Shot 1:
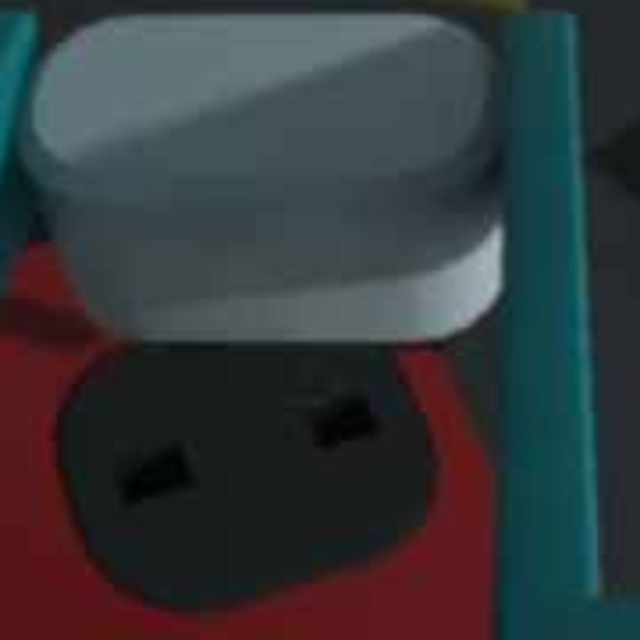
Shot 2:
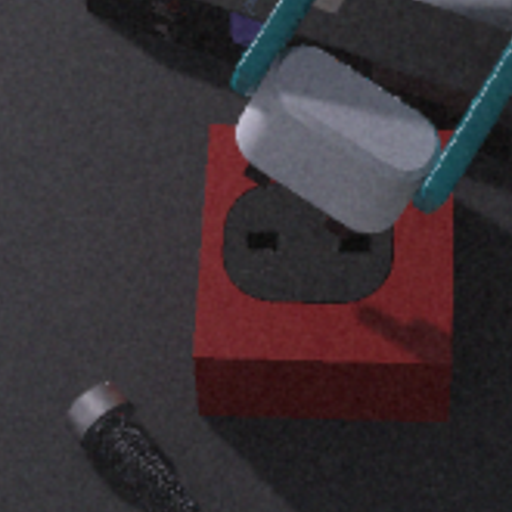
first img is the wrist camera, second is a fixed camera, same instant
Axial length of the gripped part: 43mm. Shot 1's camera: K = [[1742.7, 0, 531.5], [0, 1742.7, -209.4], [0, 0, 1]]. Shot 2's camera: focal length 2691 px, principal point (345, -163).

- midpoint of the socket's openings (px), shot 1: (250, 446)
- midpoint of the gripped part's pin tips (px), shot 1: (307, 333)
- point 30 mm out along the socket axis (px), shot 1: (309, 281)
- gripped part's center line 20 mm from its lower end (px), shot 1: (288, 233)
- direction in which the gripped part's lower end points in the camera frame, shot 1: [0.00, 0.70, 0.71]
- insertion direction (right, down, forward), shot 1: [-0.29, 0.76, 0.58]
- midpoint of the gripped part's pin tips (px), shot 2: (296, 202)
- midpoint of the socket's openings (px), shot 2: (308, 241)
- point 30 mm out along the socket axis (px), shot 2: (307, 176)
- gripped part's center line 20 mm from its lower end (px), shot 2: (323, 160)
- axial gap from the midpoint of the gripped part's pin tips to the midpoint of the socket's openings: 19.2 mm
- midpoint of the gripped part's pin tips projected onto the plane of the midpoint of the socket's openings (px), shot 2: (298, 243)
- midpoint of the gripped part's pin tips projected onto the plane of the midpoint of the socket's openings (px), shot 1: (270, 434)
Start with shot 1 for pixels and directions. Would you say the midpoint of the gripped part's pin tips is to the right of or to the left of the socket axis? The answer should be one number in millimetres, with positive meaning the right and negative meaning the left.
1.6
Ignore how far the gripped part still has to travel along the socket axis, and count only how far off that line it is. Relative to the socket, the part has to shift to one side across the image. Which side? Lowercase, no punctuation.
left
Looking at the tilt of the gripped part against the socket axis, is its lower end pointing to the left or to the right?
right
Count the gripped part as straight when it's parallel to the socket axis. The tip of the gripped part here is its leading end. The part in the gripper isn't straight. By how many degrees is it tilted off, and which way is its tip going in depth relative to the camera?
12°, tip away from the camera
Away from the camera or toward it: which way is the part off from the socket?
away
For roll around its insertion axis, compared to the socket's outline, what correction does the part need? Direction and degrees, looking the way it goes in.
Counterclockwise 25°
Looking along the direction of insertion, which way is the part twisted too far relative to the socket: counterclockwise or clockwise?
clockwise
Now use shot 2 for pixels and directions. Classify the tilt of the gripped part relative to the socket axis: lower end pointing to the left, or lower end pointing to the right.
left
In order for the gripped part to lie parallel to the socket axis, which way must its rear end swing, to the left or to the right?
left
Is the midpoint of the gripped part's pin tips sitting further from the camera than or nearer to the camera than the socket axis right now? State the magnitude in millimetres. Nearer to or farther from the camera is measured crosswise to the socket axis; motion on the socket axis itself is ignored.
0.5 mm nearer
